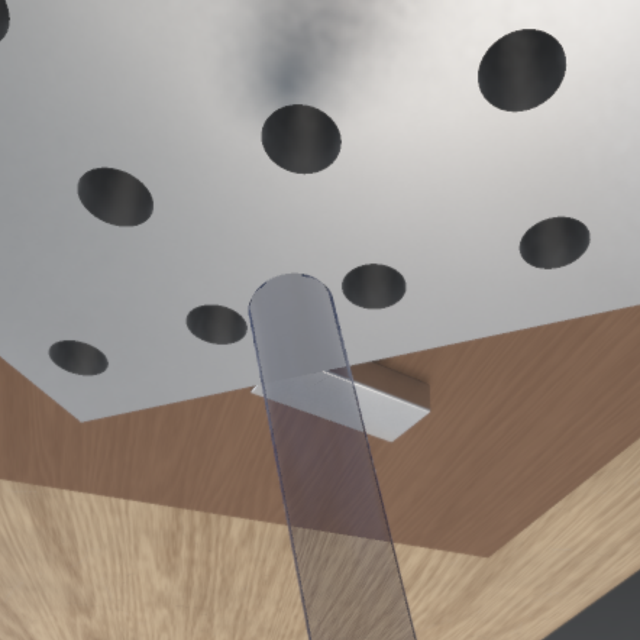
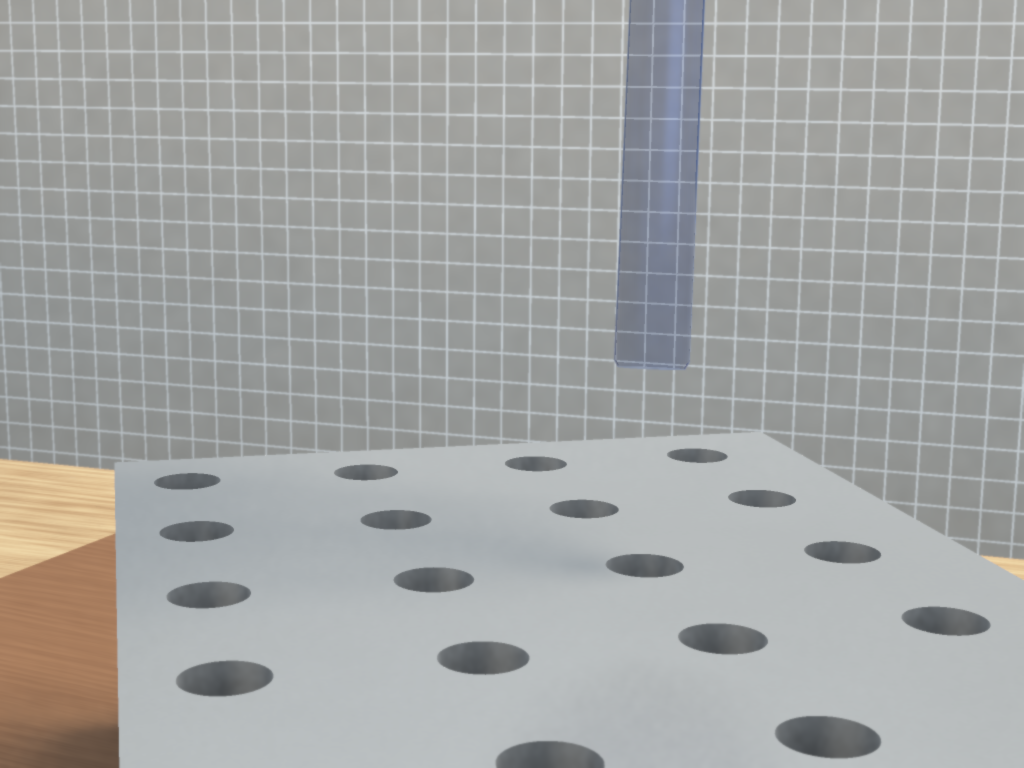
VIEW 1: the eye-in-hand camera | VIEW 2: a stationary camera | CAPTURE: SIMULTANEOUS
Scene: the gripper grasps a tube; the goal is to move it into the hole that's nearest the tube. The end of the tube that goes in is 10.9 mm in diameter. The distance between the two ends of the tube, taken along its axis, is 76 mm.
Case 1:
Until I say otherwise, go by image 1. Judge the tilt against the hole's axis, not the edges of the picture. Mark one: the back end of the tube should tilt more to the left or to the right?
left
